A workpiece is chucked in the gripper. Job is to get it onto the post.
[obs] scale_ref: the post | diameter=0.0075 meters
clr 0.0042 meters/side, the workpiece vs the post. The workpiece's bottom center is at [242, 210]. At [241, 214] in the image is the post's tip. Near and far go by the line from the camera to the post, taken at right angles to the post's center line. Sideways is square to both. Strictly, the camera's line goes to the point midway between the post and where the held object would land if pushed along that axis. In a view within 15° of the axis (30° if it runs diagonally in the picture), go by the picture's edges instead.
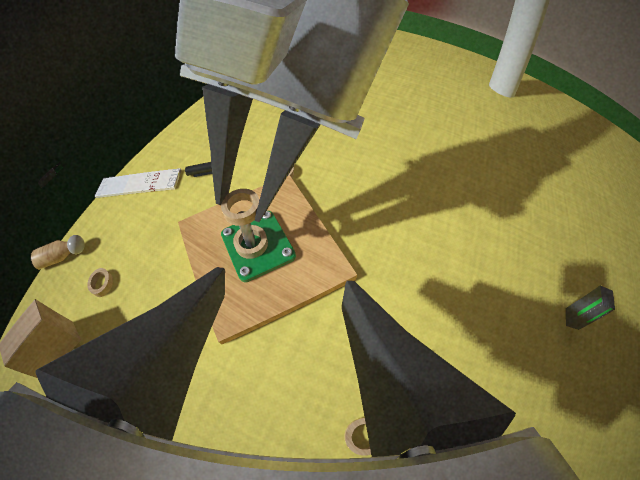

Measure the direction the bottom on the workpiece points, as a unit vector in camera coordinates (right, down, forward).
[-0.01, 0.54, 0.84]
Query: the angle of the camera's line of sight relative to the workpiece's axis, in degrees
40.6°
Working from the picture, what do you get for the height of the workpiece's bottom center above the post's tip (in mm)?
1.4 mm
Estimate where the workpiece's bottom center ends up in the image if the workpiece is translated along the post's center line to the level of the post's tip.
[242, 211]
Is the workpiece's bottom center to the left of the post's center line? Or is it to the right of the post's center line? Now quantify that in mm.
right, 1.1 mm
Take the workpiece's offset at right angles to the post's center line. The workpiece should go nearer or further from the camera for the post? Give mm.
Nearer, 1.4 mm.
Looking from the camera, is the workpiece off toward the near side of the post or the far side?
Far side
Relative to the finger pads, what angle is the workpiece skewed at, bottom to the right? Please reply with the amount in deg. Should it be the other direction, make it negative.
+14.5
